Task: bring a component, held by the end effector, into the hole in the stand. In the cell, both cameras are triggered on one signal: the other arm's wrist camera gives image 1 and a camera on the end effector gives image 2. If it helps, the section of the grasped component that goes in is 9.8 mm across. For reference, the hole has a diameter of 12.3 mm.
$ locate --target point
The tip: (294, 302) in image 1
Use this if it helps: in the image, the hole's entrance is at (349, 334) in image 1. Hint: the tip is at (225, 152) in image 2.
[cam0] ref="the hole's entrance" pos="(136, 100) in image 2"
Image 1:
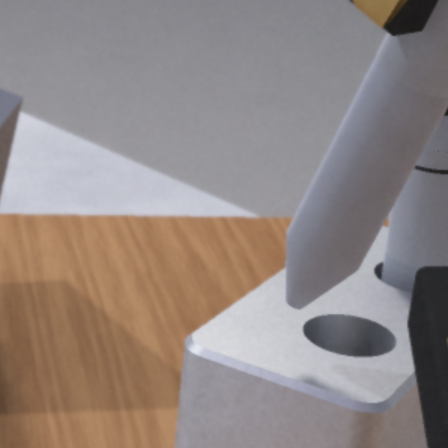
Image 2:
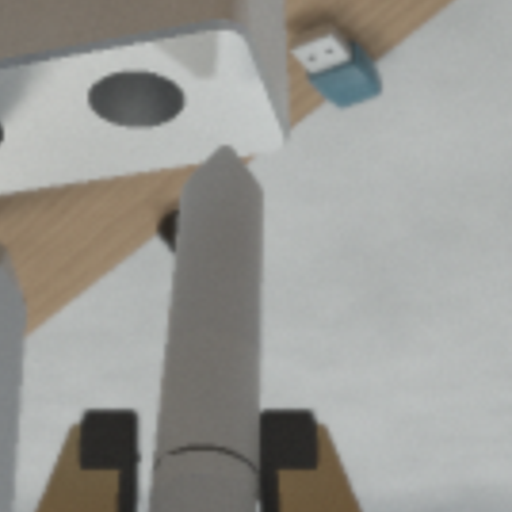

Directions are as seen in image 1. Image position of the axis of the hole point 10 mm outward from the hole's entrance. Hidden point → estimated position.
(359, 264)
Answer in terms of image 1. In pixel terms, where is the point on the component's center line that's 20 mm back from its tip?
(362, 175)
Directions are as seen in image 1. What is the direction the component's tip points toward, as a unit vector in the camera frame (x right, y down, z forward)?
[-0.35, 0.81, 0.46]
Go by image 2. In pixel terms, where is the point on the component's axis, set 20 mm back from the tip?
(218, 264)
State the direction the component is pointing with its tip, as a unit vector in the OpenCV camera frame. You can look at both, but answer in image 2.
[0.05, -0.68, 0.73]
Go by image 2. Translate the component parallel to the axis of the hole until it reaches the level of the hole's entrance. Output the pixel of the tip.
(224, 104)
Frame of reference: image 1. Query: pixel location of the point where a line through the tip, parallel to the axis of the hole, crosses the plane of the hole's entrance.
(288, 354)
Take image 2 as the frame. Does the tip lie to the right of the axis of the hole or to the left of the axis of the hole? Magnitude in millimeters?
11.0 mm right
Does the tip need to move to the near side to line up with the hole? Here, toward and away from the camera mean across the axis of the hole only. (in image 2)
Yes
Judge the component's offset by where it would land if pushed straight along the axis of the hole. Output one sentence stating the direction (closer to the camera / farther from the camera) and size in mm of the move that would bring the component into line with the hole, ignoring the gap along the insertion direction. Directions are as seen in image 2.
Move it 0.7 mm closer to the camera.
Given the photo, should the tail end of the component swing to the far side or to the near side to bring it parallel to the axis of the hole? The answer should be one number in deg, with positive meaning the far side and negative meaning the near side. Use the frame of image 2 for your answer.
20
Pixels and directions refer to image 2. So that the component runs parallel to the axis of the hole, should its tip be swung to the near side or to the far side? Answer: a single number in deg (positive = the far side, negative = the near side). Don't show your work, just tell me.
-20
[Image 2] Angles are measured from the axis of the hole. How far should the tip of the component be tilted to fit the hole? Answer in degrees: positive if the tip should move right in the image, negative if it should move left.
-4°
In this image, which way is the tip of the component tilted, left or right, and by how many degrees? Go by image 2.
Right, 4 degrees
